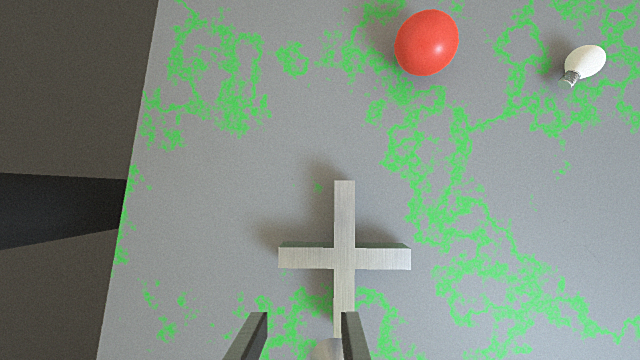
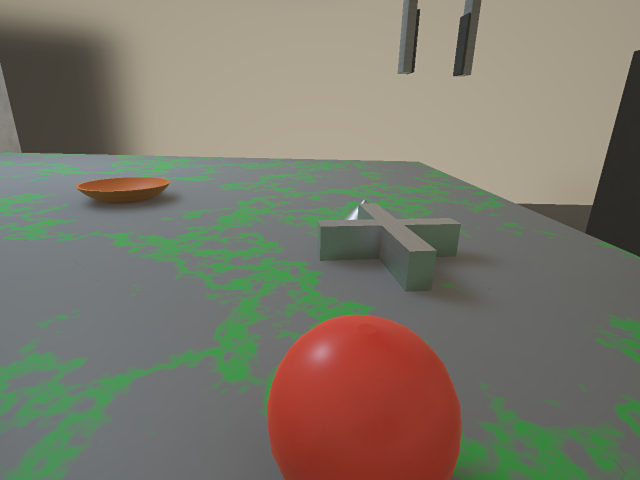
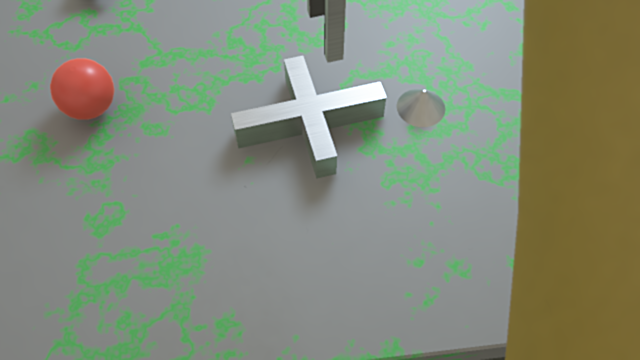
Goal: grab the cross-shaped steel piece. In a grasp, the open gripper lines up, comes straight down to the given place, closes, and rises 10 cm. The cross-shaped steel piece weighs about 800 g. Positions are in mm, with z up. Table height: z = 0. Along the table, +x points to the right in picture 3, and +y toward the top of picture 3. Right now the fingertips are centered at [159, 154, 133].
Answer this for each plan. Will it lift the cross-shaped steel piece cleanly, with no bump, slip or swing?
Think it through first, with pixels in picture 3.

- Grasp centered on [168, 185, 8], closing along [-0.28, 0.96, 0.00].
Open fingertips: [329, 97] and [340, 127]
Their height above the table: 8 mm
Way in: clear.
The fingers overlap it by 19 mm from their tips.
Width at the pads: 16 mm
Once gripped, the pads press on it head-on.
Weight: about 800 g
Center of mass: [309, 115], 23 mm horizontally from the middle of where it's gripped
The pads can hold that.
Answer: Yes
